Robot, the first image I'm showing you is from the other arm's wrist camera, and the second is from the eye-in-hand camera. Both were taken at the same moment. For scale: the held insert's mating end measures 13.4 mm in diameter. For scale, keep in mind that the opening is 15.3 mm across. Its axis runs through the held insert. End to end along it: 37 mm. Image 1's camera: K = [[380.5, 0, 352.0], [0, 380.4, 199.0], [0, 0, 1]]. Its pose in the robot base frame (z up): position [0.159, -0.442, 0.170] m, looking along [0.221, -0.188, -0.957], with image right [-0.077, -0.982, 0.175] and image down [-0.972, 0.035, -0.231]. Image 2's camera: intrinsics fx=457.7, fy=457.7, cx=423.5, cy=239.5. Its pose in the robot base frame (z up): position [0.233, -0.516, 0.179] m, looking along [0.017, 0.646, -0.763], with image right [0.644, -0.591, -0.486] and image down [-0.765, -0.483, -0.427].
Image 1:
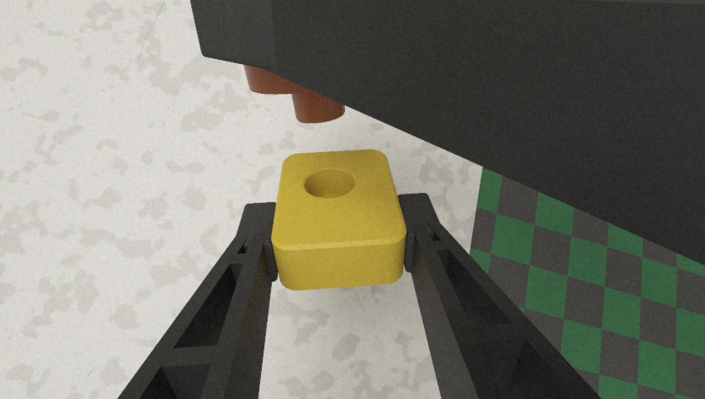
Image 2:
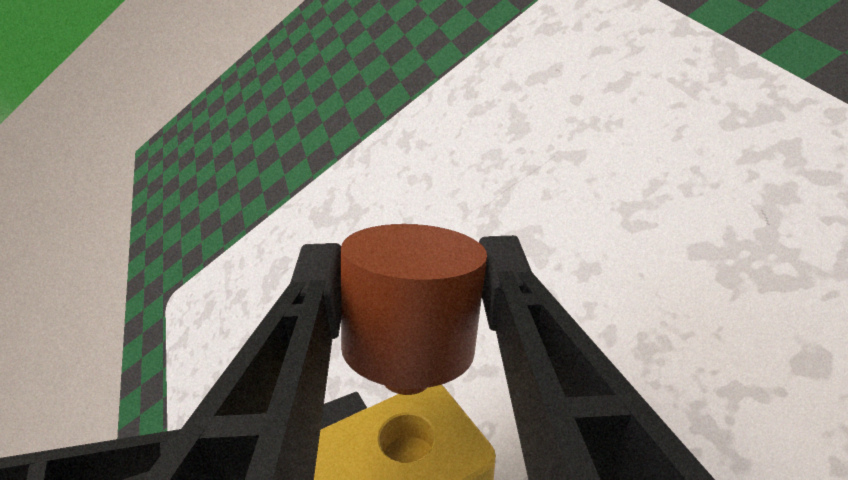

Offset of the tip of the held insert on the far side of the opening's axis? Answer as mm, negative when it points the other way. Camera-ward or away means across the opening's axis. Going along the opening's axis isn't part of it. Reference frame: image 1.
1.4
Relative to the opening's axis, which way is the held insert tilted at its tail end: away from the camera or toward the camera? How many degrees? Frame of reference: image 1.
Away, 9.0 degrees
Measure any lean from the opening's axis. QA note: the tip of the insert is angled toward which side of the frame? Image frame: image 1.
Right
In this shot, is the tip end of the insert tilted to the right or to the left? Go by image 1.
It's tilted to the right.
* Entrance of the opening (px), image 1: (329, 181)
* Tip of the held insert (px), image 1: (321, 115)
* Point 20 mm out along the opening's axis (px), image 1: (325, 120)
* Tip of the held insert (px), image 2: (406, 378)
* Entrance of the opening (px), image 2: (406, 436)
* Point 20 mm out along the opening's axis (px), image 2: (403, 385)
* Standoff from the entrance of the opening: 20.8 mm
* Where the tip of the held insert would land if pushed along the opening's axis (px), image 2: (409, 431)
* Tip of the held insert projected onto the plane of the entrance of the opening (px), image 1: (326, 179)
